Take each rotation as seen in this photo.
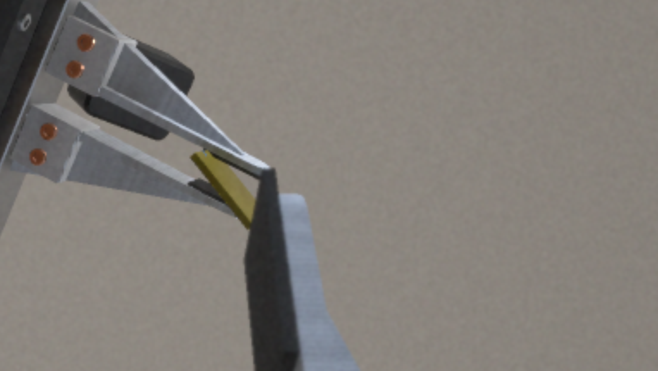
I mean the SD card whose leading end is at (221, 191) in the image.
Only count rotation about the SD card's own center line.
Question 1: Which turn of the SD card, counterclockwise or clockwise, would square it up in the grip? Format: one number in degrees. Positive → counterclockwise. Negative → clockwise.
25
